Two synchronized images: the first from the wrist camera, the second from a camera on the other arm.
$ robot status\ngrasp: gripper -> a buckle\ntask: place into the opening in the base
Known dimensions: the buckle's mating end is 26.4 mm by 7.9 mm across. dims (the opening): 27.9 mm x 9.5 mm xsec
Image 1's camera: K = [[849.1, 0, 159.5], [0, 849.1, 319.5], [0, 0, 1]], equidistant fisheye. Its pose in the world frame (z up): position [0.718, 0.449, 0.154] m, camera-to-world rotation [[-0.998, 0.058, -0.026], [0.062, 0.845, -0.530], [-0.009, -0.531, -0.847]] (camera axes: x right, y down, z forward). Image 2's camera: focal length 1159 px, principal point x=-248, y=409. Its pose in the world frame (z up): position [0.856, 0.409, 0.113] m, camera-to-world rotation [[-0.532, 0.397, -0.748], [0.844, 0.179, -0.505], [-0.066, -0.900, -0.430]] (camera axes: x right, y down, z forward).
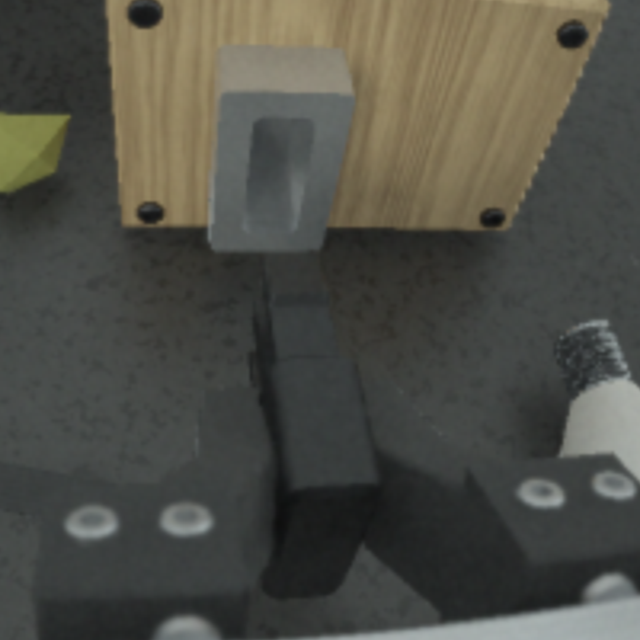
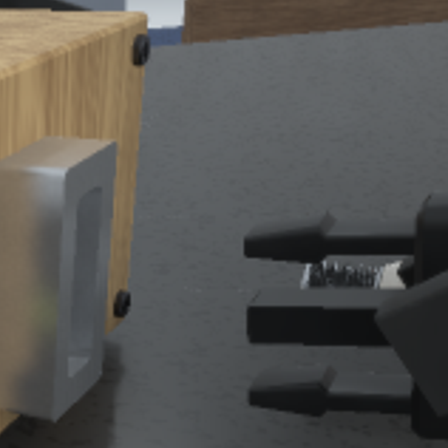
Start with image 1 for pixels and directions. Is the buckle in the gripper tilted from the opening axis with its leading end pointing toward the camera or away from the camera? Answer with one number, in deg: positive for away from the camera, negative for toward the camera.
+8
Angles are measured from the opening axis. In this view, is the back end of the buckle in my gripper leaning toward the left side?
No
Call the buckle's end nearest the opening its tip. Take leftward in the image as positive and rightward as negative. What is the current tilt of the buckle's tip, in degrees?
4°
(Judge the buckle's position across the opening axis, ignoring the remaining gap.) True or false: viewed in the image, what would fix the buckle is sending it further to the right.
True
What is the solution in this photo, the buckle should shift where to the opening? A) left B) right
B
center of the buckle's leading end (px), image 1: x=280, y=309
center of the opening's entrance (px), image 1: x=276, y=180
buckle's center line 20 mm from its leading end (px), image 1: x=299, y=426
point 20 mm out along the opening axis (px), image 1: x=286, y=283
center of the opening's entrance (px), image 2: x=84, y=283
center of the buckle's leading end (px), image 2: x=253, y=315
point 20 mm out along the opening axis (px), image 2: x=224, y=304
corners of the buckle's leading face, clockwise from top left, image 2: x=257, y=221, x=262, y=385, x=248, y=407, x=243, y=238
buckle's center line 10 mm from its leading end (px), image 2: x=334, y=316
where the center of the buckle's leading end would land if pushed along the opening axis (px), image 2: x=81, y=289
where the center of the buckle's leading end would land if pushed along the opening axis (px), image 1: x=269, y=182
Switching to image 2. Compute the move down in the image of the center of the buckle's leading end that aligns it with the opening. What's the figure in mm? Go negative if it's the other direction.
-0.9
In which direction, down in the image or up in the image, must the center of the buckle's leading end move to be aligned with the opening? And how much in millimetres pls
0.9 mm up
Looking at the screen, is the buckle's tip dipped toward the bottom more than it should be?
Yes
